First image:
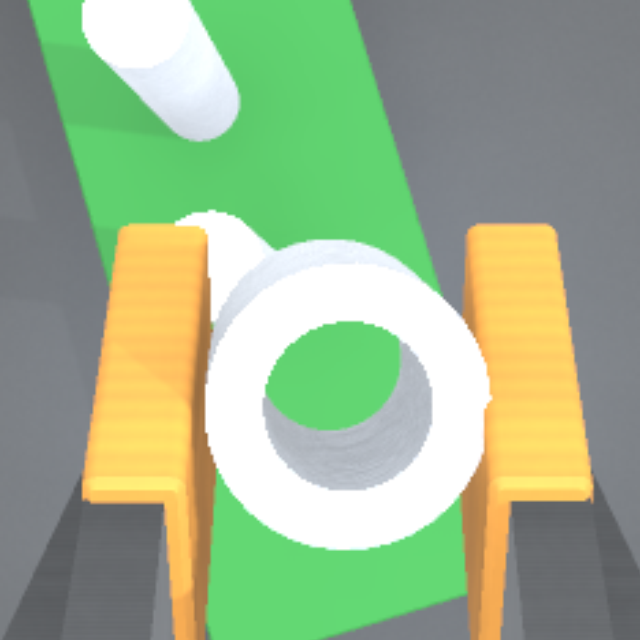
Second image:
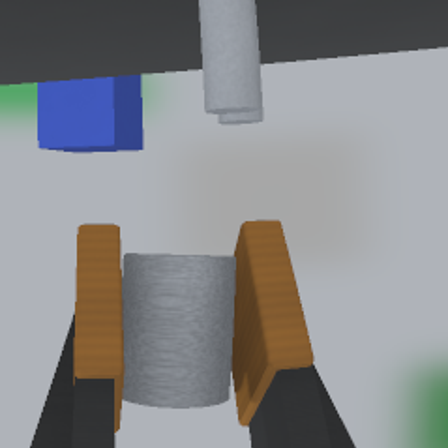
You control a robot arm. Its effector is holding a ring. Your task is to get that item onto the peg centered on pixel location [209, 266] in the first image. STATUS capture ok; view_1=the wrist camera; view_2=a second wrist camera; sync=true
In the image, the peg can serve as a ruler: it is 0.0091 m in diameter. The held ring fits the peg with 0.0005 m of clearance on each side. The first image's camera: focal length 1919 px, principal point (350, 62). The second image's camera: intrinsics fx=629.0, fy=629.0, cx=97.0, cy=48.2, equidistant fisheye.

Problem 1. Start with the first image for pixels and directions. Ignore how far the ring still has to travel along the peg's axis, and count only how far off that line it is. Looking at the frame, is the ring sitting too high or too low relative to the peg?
Too low
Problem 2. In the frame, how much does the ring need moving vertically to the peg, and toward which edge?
7.3 mm, toward the top edge
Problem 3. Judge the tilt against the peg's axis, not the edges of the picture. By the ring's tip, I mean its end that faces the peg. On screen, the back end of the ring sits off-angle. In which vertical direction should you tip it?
Up
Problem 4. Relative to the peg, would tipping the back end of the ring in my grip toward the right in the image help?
No
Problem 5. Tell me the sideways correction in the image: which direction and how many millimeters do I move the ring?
Left, 10.4 mm
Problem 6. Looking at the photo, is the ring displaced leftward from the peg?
No
